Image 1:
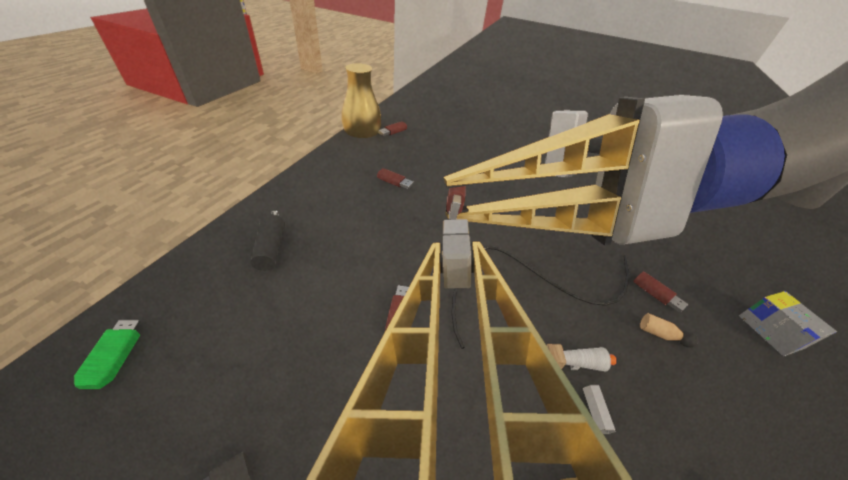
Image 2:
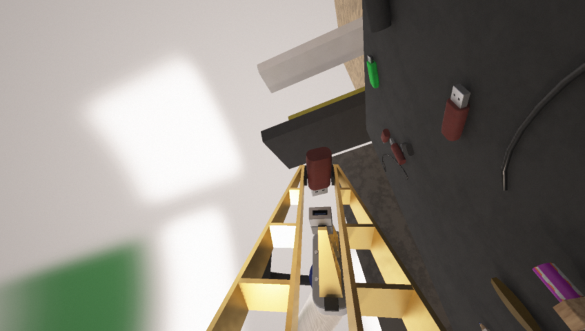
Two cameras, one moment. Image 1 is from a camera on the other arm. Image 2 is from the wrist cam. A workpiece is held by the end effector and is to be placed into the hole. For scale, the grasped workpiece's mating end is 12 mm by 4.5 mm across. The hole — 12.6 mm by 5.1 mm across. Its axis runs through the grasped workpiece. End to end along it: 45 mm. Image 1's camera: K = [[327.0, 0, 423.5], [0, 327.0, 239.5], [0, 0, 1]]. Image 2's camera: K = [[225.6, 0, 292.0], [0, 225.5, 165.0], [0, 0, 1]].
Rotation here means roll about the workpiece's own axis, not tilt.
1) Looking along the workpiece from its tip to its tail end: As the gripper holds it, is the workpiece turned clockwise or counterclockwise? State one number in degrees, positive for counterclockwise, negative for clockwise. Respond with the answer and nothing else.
-15
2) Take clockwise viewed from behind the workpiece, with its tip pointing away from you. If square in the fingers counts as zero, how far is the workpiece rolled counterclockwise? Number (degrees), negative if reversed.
15
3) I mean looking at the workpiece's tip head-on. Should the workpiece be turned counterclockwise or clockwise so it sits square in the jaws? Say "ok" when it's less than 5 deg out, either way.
Counterclockwise
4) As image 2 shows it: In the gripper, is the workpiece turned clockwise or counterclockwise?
Counterclockwise
